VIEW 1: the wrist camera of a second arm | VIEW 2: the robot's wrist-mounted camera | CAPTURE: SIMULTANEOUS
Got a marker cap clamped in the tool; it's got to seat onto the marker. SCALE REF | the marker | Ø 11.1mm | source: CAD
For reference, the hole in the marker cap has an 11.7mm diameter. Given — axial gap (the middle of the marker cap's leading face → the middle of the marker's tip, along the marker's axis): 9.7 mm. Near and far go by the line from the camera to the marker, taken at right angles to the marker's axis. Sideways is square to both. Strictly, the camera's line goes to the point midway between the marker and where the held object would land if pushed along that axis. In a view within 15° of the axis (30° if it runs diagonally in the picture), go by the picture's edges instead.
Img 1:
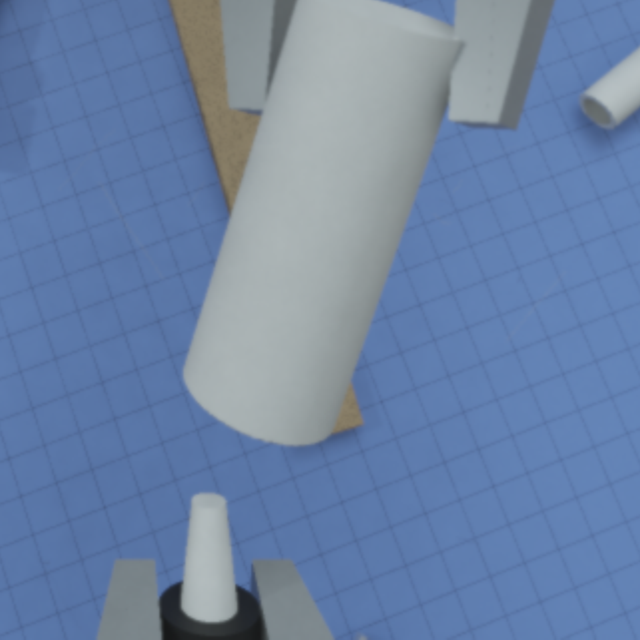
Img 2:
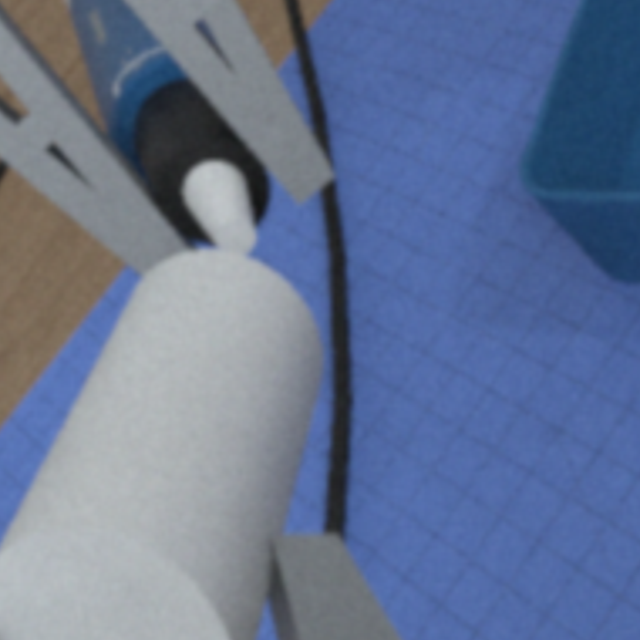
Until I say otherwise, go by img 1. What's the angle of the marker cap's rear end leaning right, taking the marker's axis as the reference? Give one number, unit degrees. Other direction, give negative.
+16
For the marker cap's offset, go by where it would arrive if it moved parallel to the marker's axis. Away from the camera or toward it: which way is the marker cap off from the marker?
away
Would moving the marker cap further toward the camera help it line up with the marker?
Yes
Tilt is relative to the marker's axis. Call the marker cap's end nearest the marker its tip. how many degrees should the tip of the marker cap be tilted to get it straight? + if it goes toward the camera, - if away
+10°
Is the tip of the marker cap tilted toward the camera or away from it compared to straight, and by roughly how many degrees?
Away from the camera, 10°
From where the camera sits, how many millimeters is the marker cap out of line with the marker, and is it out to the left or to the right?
5 mm, to the right
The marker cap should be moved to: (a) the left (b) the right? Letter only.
a
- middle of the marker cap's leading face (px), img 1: (257, 396)
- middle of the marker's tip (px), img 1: (208, 500)
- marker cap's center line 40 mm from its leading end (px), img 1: (382, 19)
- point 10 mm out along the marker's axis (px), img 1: (208, 400)
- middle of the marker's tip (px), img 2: (235, 237)
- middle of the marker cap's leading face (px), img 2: (222, 344)
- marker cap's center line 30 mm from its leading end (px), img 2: (141, 555)
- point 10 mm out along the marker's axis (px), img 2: (258, 288)
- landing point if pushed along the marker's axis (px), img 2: (202, 291)
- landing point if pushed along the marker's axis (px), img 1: (257, 492)
